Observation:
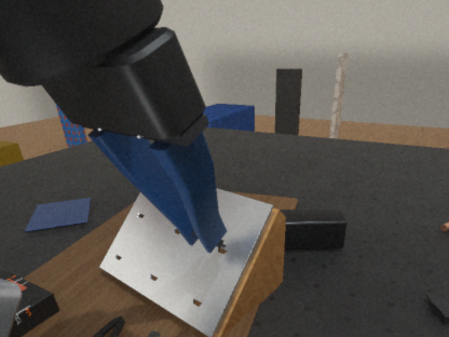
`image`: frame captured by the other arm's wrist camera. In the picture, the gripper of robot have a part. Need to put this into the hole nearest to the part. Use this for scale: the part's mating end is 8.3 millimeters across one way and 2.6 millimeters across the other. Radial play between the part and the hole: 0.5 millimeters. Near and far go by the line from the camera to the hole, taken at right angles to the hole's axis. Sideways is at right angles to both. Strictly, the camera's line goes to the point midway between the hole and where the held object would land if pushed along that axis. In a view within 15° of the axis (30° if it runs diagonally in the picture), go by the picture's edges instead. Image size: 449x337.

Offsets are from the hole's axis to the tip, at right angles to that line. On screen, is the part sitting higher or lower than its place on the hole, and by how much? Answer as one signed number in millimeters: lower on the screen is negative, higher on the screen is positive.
+3.9 mm
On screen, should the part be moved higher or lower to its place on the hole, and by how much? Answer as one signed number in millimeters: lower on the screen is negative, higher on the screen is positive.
-3.9 mm
